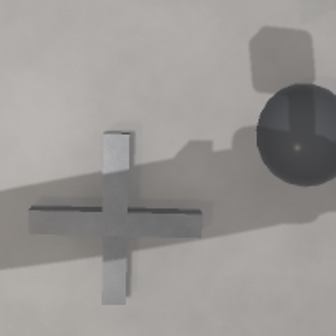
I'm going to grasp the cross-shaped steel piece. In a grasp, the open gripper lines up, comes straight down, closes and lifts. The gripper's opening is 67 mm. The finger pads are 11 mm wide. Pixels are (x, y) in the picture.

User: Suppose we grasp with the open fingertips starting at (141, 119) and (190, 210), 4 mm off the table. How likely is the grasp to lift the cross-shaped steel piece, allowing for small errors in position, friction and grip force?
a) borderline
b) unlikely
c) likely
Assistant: b
